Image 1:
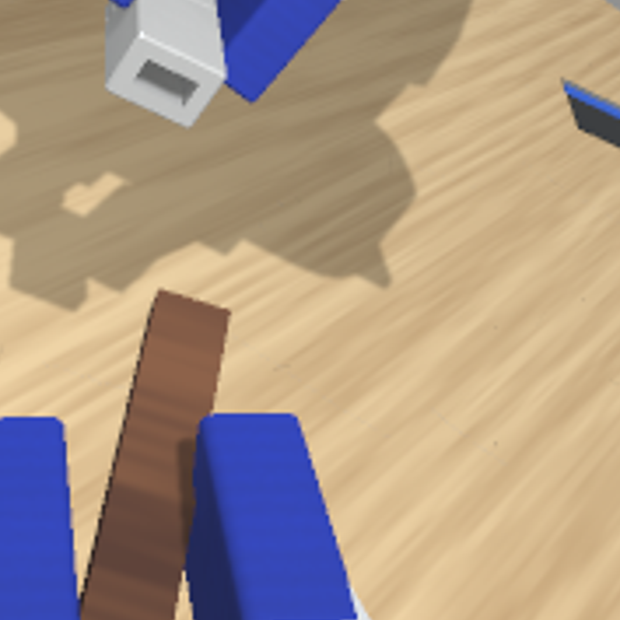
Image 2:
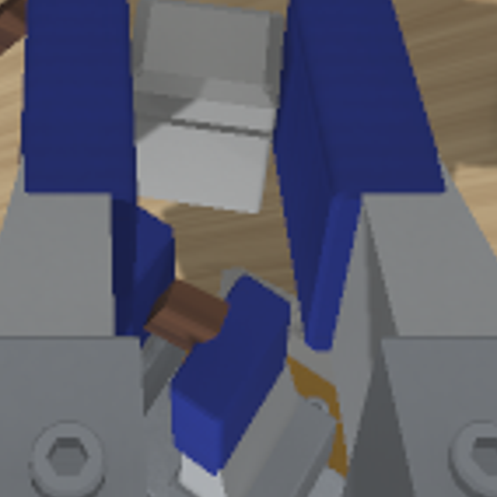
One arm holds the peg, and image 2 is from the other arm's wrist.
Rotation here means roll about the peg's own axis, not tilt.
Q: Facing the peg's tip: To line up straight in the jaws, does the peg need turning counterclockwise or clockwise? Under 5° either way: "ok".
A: Clockwise
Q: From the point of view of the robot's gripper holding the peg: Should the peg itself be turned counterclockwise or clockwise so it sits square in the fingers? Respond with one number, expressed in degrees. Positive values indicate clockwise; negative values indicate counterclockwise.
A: -9
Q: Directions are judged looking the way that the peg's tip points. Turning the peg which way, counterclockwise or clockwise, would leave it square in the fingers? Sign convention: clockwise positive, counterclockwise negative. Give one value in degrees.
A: -9
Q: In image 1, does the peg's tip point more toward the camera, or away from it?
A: Away
